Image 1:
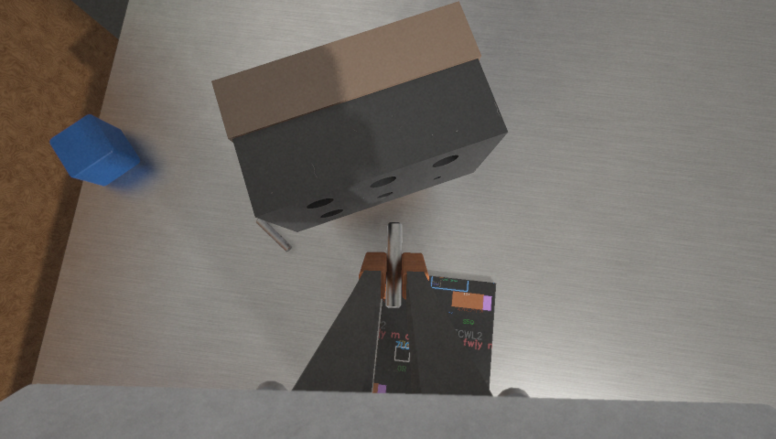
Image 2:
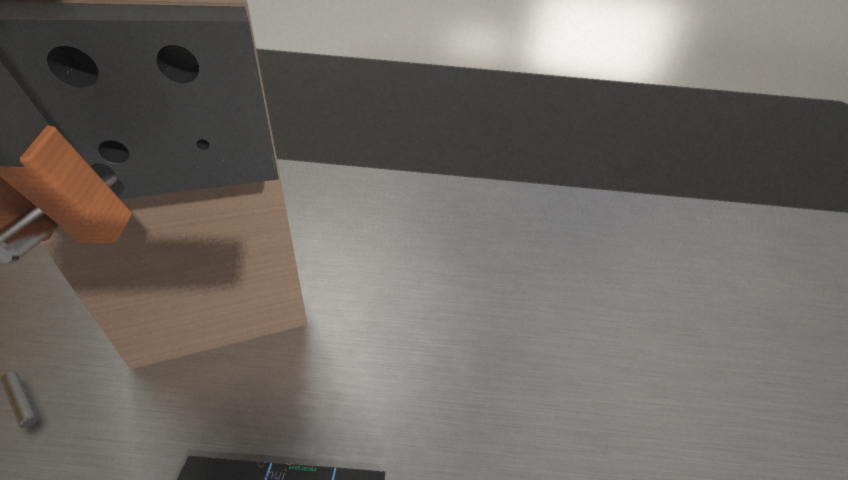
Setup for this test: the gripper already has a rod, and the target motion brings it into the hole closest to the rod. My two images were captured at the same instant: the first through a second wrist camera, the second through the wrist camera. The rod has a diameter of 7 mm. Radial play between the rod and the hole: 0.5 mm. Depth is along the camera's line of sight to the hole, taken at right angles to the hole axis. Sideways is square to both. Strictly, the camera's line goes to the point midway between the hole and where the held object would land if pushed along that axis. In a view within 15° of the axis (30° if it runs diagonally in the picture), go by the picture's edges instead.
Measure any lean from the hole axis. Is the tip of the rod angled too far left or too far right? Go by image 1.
Too far right
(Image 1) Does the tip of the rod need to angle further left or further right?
Further left
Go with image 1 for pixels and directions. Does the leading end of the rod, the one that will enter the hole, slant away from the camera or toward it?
away
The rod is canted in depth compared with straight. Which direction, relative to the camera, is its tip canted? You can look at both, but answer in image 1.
Away from the camera
